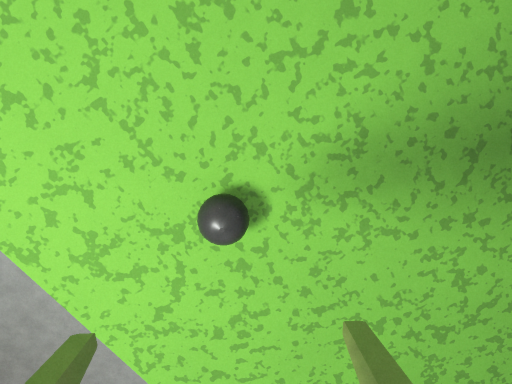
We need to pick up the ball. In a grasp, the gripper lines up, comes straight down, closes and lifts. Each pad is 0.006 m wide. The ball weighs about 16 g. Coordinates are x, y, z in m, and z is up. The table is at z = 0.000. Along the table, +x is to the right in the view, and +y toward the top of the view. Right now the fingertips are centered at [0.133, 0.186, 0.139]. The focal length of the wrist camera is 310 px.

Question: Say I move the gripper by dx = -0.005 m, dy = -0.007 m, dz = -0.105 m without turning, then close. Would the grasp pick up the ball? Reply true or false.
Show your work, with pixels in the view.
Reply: Open fingertips: [161, 229] and [287, 224]
Their height above the table: 0.034 m
Way in: clear.
The fingers overlap it by 0.003 m from their tips.
They meet a corner or a slope.
That's too steep for friction to hold.
Answer: false

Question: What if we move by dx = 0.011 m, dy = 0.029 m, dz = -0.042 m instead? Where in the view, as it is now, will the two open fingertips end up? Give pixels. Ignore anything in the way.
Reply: [154, 212] and [343, 205]

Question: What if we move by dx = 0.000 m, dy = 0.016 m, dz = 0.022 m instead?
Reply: [46, 354] and [374, 338]

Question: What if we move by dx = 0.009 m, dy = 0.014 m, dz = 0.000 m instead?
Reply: [117, 302] and [372, 291]

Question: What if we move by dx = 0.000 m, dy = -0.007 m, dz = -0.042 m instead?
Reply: [138, 284] and [314, 277]
